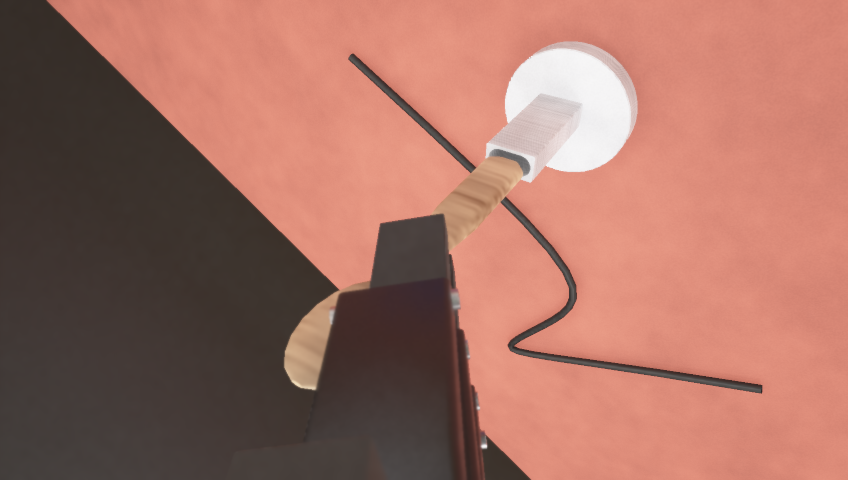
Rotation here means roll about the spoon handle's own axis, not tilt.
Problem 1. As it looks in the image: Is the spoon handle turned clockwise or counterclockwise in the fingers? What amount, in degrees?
12° clockwise

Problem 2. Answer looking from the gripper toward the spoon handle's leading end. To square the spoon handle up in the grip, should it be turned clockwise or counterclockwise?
counterclockwise
